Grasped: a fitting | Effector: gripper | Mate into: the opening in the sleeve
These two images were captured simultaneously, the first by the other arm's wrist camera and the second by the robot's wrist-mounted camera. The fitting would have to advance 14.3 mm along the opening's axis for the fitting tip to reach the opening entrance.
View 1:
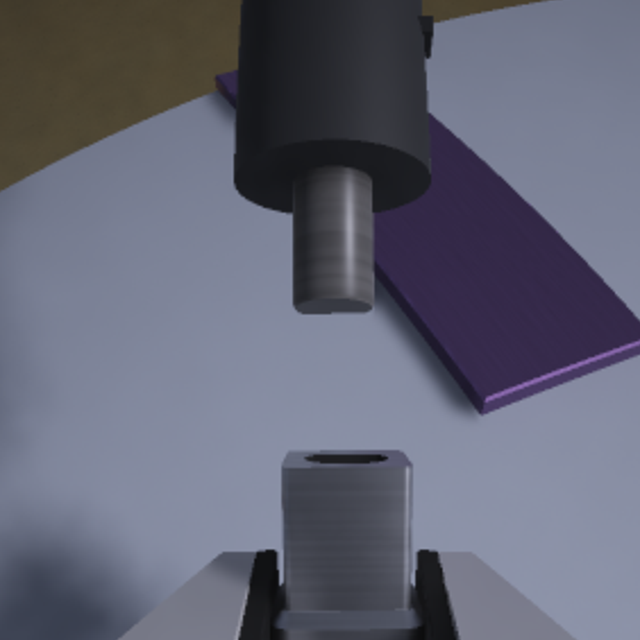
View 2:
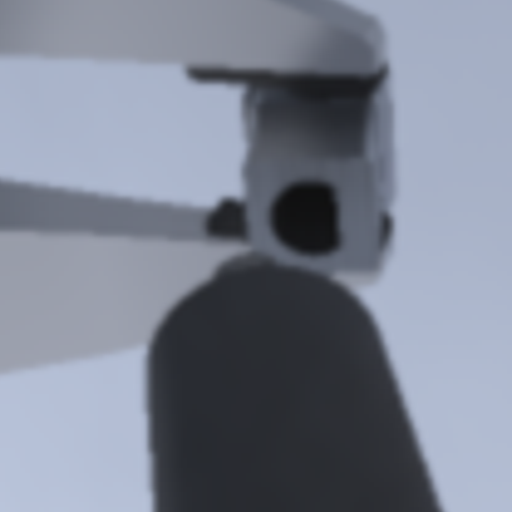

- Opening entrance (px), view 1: (346, 458)
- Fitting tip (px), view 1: (333, 308)
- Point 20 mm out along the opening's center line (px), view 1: (345, 253)
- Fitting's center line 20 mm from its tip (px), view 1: (332, 116)
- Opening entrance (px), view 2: (312, 219)
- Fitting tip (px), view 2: (250, 288)
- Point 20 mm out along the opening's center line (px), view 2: (299, 334)
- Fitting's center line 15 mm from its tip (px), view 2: (271, 388)
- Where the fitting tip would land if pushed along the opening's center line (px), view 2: (265, 209)
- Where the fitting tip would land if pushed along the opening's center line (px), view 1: (334, 464)
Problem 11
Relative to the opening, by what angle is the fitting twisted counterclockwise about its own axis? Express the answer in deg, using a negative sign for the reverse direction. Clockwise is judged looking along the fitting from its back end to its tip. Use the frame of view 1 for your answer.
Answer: -3.2
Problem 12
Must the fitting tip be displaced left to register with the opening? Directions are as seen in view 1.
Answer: No
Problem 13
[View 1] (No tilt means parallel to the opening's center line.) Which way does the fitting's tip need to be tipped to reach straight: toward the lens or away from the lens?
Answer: Away from the lens, by 10.9°.
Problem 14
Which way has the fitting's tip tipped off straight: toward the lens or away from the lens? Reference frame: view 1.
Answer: Toward the lens, by 10.9°.
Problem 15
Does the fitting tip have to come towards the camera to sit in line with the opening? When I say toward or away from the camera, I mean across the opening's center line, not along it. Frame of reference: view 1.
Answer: No
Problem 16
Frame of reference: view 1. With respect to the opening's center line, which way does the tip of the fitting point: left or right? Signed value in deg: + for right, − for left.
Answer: 0.3
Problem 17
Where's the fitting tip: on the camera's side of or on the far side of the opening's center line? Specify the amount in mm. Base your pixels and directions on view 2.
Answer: 0.2 mm to the camera's side
